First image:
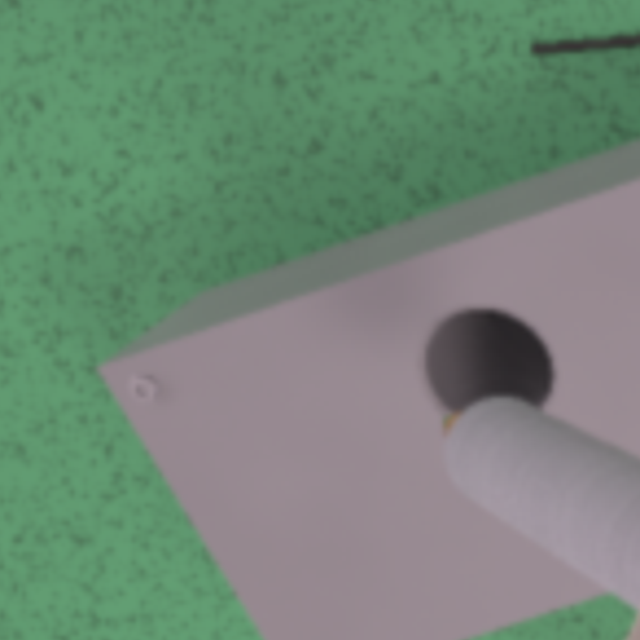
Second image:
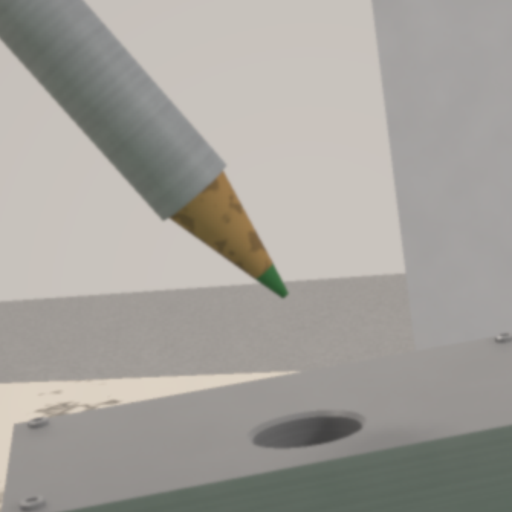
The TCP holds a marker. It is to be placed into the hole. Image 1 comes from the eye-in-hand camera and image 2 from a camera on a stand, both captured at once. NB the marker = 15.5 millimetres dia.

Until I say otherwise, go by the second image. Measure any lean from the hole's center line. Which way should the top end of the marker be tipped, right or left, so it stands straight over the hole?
It should be tipped right.
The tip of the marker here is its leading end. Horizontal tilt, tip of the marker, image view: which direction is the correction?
Left
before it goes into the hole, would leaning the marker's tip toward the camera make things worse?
no
